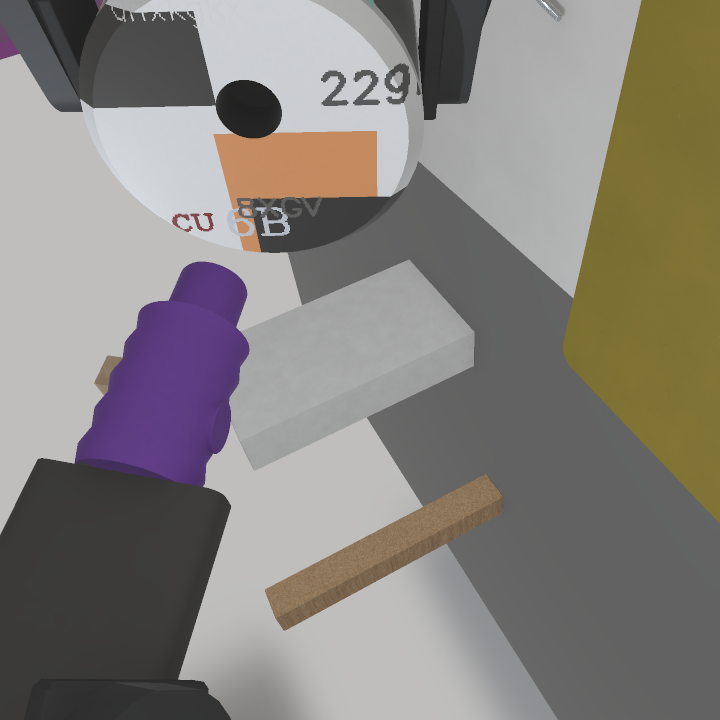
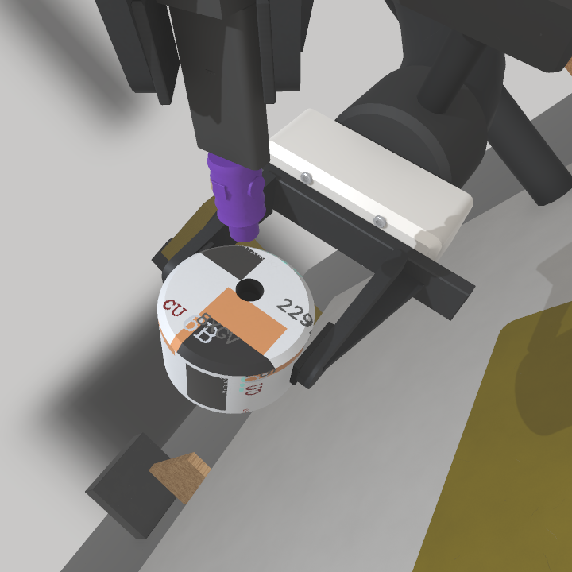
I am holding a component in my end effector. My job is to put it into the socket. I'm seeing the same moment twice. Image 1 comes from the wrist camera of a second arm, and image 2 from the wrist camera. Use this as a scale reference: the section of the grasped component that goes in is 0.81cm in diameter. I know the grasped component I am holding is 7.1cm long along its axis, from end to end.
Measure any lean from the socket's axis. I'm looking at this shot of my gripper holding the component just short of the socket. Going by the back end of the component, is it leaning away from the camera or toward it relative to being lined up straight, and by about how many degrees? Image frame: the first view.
Away from the camera, 6°

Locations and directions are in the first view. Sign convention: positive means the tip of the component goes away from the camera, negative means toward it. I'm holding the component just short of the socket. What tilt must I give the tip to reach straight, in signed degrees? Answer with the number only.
6

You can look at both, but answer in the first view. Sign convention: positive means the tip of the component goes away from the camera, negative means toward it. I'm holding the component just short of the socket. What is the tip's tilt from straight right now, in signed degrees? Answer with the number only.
-6

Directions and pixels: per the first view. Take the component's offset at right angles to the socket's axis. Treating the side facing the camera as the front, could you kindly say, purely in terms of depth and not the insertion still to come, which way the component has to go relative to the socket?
Toward the front

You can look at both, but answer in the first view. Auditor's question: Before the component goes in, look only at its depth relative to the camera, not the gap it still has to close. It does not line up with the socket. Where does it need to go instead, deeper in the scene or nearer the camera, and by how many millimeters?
Nearer the camera, 3.9 mm

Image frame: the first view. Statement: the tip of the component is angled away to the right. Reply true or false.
true
